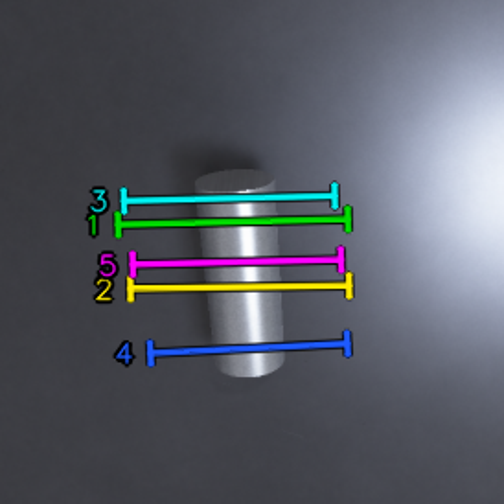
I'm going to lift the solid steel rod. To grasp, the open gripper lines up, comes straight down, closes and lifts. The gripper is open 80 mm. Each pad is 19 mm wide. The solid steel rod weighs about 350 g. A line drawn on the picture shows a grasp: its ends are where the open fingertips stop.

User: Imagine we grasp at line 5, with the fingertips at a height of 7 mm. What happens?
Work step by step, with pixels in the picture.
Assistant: Open fingertips: (132, 264) and (341, 259)
Way in: clear.
The fingers overlap it by 21 mm from their tips.
Width at the pads: 28 mm
Once gripped, the pads press on it head-on.
Weight: about 350 g
Center of mass: (242, 276), 3 mm horizontally from the middle of where it's gripped
The pads can hold that.
Answer: It's held firmly, and lifts cleanly.
